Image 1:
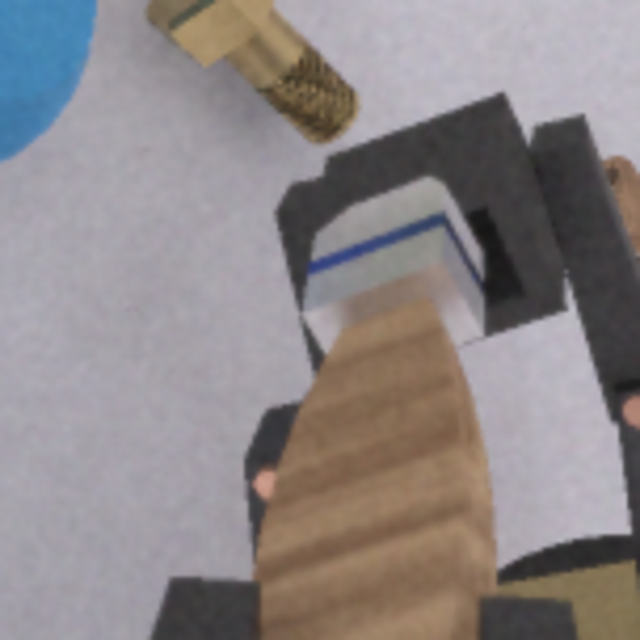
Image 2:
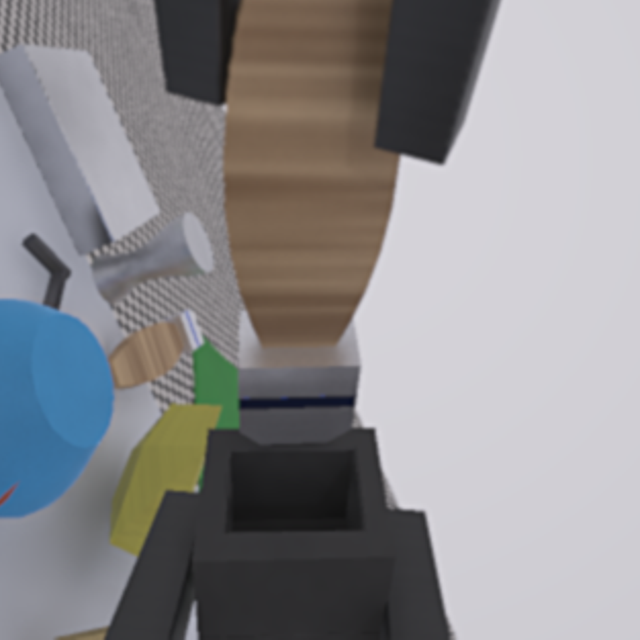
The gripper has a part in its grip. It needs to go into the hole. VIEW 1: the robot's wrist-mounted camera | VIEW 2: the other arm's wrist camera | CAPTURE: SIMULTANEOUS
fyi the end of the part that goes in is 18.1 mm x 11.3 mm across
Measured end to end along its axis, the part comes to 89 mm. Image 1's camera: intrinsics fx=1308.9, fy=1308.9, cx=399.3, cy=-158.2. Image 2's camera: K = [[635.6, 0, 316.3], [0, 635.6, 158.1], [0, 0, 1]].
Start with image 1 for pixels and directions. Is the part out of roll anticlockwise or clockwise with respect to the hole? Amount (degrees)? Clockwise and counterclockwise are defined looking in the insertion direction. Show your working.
Across its tip, its midline runs from (363, 227) to (440, 197)
Matched to the hole, that would run from (363, 226) to (440, 198)
So it's rolled about 2° anticlockwise
So: anticlockwise, 2°
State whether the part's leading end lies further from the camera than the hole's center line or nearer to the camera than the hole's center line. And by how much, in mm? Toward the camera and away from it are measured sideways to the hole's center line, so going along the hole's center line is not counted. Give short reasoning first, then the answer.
Image 1: tip at (401, 212), hole at (434, 275)
Image 2: tip at (293, 424), hole at (293, 487)
Let g be the gap along the axis, d the offset away from image 1's camera, and s the offset to the right in image 1
s ≈ -5.5 mm
In image 1 it looks -7.4 mm out along the axis: 0.54 g + 0.84 d + 0.02 s = -7.4
In image 2 it looks 9.5 mm out along the axis: 0.57 g - 0.73 d - 0.37 s = 9.5
Solving: g = 1.1 mm, d = -9.4 mm
So: nearer, 9.4 mm
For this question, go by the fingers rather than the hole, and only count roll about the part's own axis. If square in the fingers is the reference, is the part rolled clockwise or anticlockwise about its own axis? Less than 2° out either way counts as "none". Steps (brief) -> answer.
Across its tip, its midline runs from (363, 227) to (440, 197)
Square in the fingers, that would run from (359, 210) to (444, 214)
So it's rolled about 27° anticlockwise
So: anticlockwise
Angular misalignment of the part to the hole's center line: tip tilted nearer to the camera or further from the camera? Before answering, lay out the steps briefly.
If it were straight, the part would be seen about 31° from end-on
It's seen about 35° from end-on
Its back end leans 35 - 31 = 4° further from the camera, so its tip points nearer to the camera
So: nearer
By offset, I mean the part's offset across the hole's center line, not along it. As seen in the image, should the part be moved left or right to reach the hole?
Right
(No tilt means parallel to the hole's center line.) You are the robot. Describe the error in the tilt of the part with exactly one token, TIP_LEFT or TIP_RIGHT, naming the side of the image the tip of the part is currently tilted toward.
TIP_LEFT
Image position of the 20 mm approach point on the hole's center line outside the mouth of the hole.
(424, 371)
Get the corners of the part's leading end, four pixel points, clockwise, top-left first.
(351, 206), (428, 176), (451, 218), (375, 247)
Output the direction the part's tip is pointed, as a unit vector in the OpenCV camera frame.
[0.05, -0.33, 0.94]
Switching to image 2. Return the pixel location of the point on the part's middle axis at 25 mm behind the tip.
(299, 323)
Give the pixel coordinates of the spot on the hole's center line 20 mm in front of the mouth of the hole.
(298, 397)
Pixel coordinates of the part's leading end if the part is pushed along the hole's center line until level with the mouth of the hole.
(292, 429)
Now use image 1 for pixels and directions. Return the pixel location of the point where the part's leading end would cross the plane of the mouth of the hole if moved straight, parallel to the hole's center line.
(402, 207)
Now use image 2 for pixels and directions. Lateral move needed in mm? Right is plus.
0.6 mm
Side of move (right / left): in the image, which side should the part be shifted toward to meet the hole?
Right
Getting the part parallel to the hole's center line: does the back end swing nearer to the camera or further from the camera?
further
